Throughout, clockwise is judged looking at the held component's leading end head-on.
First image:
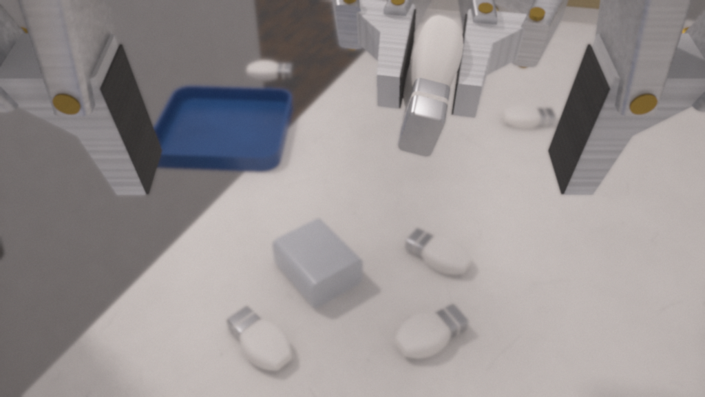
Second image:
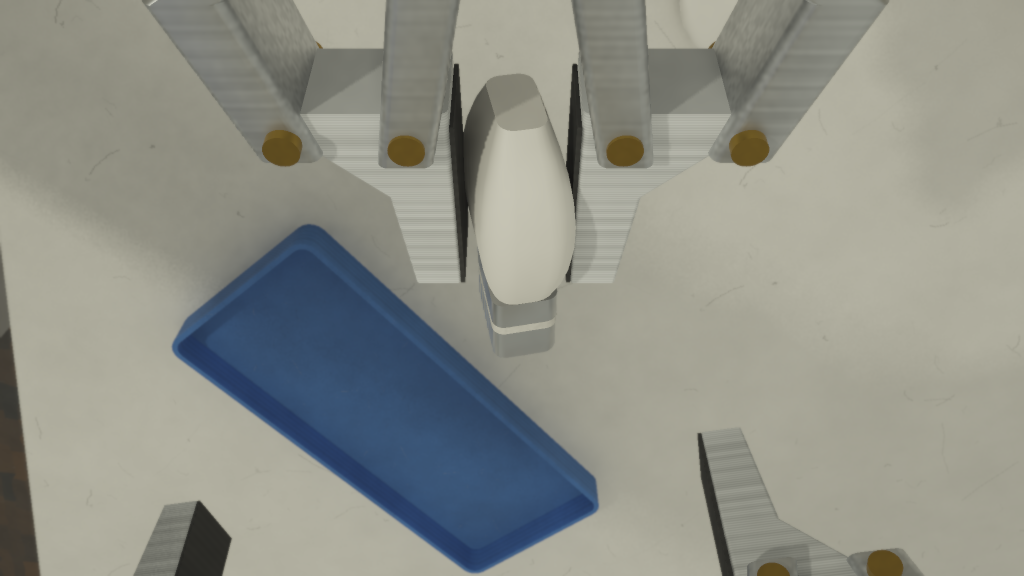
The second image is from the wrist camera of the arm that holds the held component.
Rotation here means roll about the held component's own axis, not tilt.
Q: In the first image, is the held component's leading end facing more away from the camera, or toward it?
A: Toward

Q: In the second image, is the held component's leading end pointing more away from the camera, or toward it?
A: Away

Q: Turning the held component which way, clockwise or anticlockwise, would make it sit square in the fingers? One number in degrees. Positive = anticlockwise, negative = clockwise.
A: 11
